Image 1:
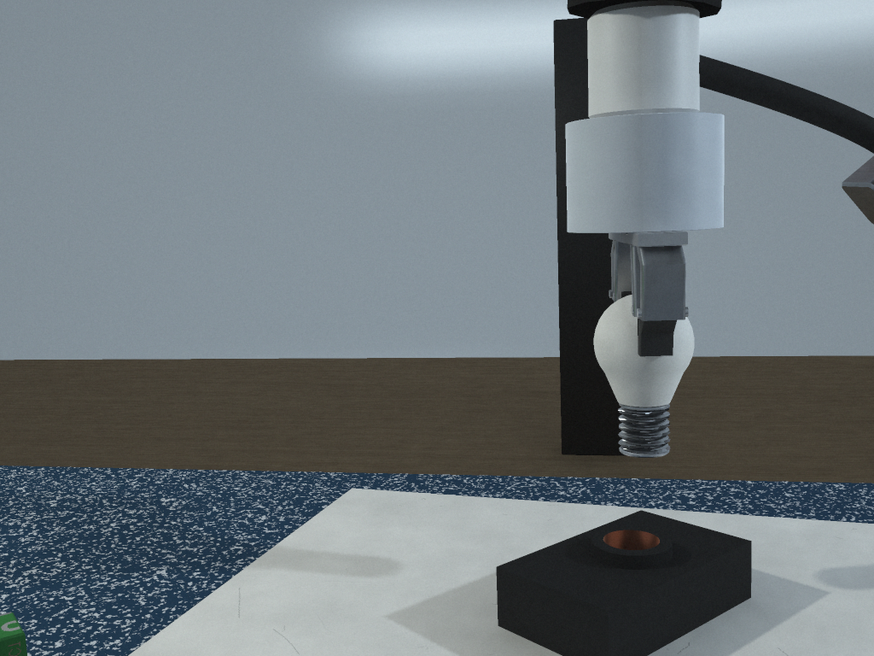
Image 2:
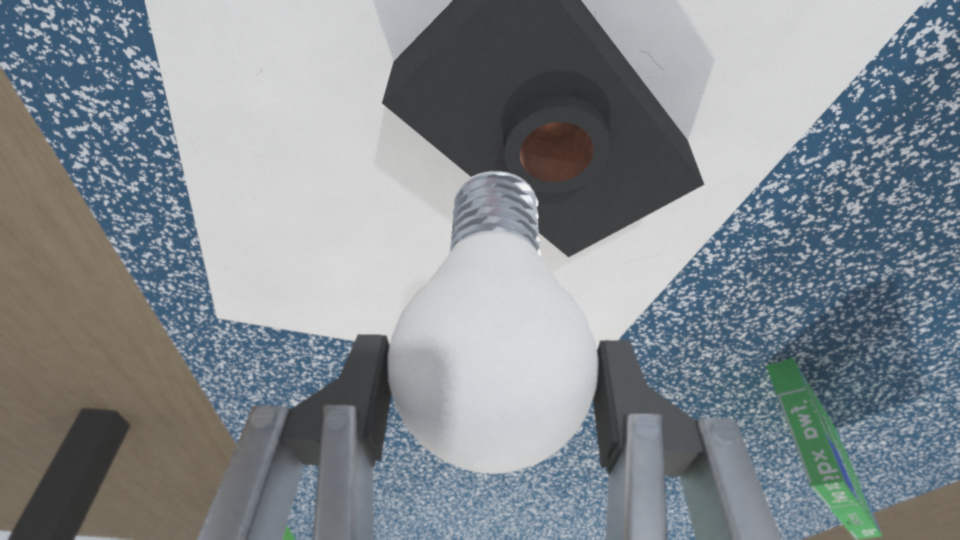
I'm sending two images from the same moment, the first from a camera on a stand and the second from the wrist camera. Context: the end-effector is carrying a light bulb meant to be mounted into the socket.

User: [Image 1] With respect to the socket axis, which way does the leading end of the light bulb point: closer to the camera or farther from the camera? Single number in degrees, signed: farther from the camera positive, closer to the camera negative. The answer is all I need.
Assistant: 0
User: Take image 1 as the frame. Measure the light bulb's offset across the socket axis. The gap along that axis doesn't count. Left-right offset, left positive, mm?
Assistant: -7 mm
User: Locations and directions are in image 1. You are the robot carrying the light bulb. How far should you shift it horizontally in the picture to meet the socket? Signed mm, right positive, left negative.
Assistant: -7 mm
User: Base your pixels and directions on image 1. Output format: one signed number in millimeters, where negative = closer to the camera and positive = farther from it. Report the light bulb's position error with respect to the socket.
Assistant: 24
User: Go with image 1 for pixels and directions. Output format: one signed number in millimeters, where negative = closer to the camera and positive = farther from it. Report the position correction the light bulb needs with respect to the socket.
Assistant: -24
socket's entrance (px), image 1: (631, 539)
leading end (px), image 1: (644, 451)
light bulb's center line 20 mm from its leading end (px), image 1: (643, 412)
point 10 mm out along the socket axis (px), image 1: (631, 520)
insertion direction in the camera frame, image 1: [0.04, 0.99, 0.13]
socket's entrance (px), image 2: (556, 153)
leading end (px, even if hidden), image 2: (495, 201)
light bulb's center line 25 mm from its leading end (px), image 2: (494, 263)
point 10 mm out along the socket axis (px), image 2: (558, 171)
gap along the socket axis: 38 mm
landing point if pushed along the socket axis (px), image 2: (497, 129)
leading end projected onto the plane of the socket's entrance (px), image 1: (644, 523)
